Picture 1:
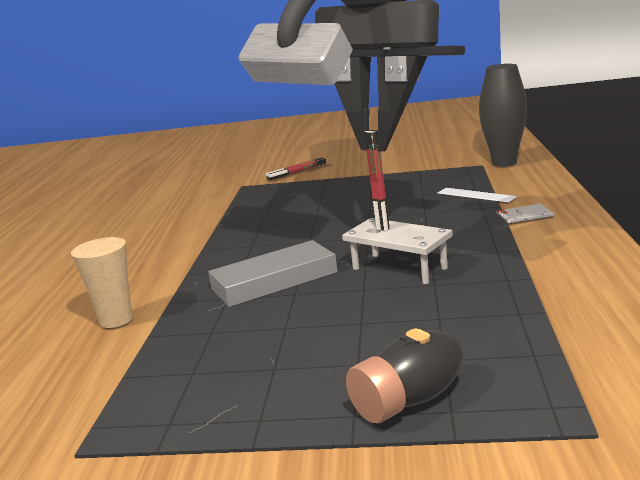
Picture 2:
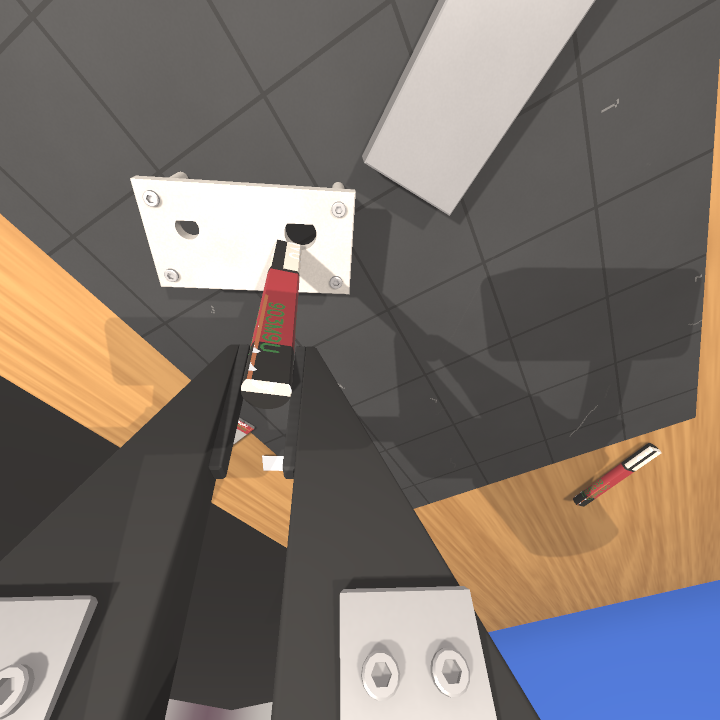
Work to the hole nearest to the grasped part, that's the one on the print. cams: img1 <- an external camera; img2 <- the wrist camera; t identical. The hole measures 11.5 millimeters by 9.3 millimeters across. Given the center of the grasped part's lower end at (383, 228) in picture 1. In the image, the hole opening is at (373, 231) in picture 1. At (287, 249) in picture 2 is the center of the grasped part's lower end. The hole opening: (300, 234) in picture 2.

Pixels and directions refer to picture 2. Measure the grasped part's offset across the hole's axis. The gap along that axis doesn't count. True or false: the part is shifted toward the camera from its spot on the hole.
False
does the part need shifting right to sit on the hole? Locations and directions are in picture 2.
yes
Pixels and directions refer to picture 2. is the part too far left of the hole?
yes
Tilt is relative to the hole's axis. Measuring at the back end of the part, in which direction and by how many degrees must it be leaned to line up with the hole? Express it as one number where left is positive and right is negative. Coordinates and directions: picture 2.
+3°
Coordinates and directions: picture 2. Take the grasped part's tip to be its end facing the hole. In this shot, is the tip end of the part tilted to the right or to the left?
It's tilted to the left.
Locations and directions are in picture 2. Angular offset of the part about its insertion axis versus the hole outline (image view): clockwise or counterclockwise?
clockwise
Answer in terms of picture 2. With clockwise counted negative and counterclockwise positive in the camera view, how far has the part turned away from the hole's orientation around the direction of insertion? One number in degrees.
-11°
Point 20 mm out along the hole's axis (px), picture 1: (371, 206)
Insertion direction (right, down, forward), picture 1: [0.12, 0.93, 0.36]
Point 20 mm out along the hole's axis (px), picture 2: (295, 255)
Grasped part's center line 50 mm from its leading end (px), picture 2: (276, 324)
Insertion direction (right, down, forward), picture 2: [-0.05, -0.61, 0.79]
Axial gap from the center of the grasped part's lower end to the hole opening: 0.4 mm
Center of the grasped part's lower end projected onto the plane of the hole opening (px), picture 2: (287, 249)
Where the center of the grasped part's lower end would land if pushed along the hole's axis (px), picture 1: (383, 229)
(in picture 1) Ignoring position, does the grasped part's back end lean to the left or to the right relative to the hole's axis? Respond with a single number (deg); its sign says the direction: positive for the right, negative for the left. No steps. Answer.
-2
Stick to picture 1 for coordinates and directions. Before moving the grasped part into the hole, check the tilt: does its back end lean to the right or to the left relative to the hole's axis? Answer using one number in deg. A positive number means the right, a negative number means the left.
-2
